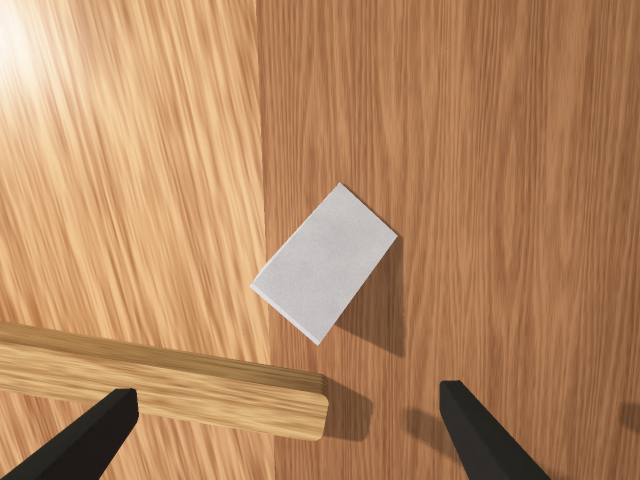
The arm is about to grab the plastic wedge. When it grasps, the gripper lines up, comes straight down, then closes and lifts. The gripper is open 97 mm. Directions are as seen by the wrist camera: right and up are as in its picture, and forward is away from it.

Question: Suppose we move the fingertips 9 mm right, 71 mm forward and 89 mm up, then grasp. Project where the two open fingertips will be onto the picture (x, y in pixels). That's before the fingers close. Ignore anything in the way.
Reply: (219, 166) and (416, 160)

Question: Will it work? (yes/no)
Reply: no
